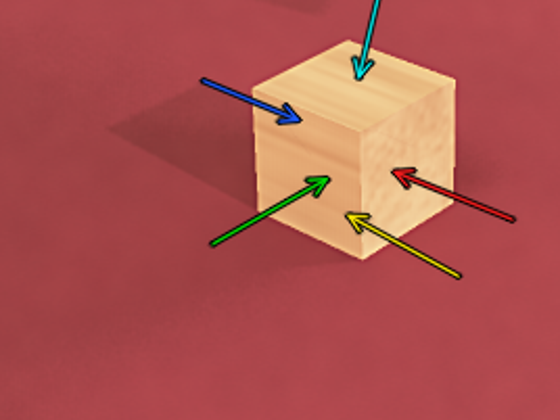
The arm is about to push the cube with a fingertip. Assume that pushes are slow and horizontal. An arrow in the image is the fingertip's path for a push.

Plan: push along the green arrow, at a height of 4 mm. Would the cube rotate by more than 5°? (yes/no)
yes
